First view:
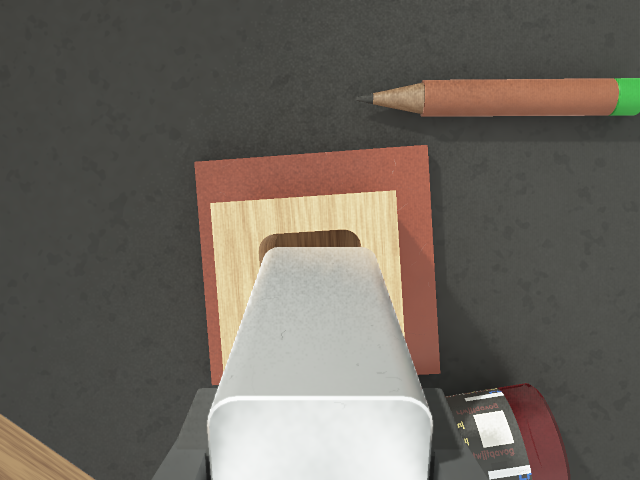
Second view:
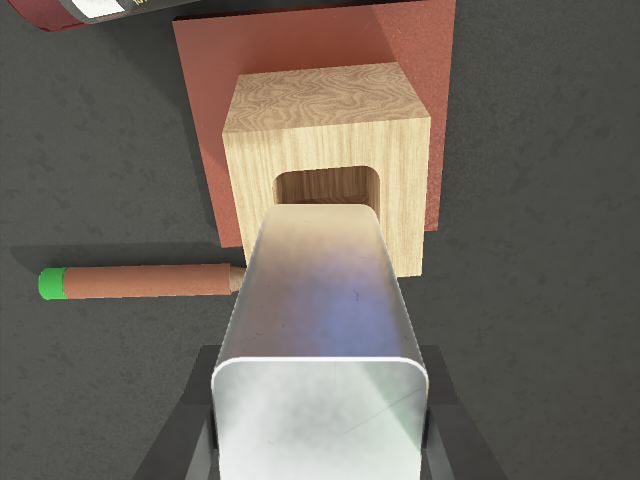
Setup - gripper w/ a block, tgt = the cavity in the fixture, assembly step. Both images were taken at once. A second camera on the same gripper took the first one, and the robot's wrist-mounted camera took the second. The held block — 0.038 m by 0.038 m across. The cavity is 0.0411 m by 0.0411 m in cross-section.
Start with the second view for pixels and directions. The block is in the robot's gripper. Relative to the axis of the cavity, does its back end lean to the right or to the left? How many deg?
Left, 1°
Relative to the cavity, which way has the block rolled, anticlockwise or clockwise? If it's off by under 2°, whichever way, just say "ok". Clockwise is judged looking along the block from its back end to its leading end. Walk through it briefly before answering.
Across its leading end, its midline runs from (265, 256) to (374, 256)
Matched to the cavity, that would run from (266, 260) to (374, 252)
So it's rolled about 4° clockwise
Answer: Clockwise
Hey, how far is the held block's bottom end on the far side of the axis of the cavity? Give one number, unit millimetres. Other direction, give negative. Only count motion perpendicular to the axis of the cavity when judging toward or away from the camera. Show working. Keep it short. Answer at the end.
Leading end at (319, 256), cavity at (328, 215)
Gap along the axis ≈ 29.5 mm
Pushed straight in, it lands at (316, 211)
Its miss has a component of 4.6 px nearer to the camera
Scale that way ≈ 2.16 px/mm
Offset = 4.6 / 2.16 = 2.1 mm
Answer: -2.1
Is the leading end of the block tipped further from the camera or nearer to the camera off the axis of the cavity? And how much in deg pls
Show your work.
Leading end at (319, 256)
50 mm back along its center line: (319, 336)
If it were straight, that would be at (328, 369)
The difference has a component of 30.5 px nearer to the camera
At about 2.69 px/mm, that's 30.5 / 2.69 = 11.3 mm
Its back end leans asin(11.3 / 50) = 13° that way, so its leading end points further from the camera
Answer: Further, 13°
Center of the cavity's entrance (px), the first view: (311, 282)
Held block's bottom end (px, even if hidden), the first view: (320, 299)
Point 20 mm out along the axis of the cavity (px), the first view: (308, 290)
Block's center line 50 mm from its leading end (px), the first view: (320, 379)
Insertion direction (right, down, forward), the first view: [0.05, -0.05, 1.00]
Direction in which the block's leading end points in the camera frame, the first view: [0.00, -0.27, 0.96]
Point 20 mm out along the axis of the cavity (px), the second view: (331, 244)
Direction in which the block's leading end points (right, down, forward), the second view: [0.00, -0.37, 0.93]
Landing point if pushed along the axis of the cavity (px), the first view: (323, 287)
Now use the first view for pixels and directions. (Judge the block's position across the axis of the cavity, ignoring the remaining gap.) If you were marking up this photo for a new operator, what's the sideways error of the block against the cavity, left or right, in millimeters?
Right, 4.6 mm
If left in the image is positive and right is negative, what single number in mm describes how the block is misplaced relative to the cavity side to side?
-4.6 mm
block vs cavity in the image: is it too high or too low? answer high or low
low
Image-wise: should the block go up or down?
Up
